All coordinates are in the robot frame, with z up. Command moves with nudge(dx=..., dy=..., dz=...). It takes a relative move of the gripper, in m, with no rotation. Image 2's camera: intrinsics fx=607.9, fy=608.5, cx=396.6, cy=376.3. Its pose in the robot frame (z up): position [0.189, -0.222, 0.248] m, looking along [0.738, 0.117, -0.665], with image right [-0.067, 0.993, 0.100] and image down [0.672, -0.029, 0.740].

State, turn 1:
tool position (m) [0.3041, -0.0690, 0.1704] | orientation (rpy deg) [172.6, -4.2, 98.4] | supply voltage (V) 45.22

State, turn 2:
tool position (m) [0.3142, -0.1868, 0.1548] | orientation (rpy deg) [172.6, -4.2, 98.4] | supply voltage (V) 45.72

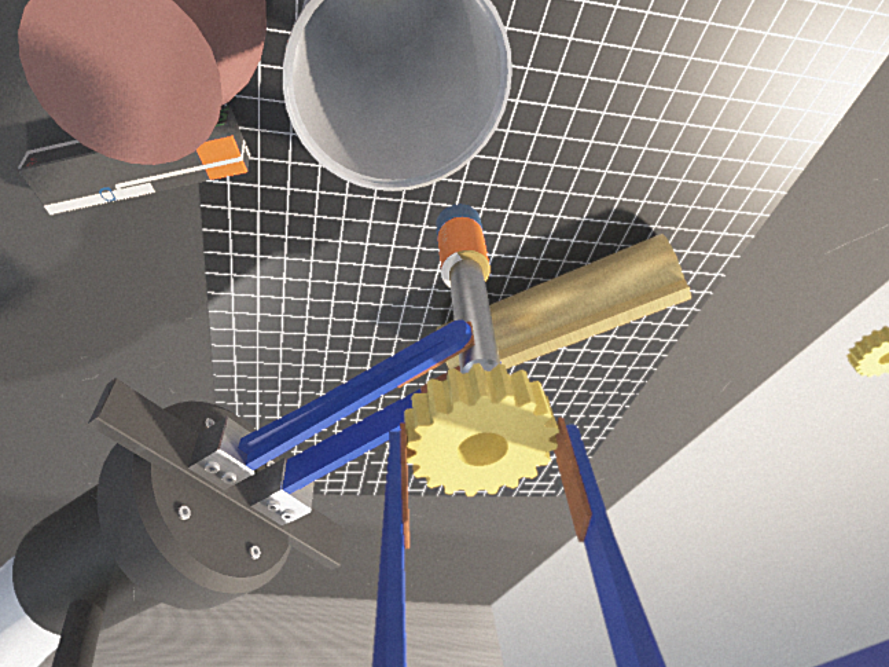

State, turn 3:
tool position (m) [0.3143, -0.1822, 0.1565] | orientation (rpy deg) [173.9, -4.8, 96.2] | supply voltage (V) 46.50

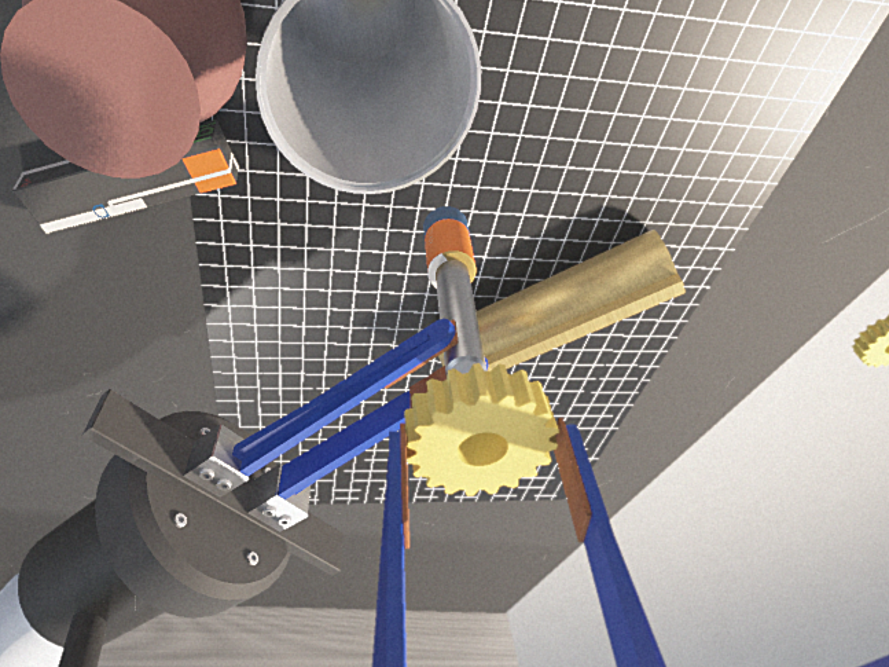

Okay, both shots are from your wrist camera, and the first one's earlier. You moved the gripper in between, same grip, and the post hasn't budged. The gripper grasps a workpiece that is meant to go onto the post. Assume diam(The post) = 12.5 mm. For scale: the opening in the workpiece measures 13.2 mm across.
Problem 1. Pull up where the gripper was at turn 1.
[0.3041, -0.0690, 0.1704]

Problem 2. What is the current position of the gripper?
[0.3143, -0.1822, 0.1565]
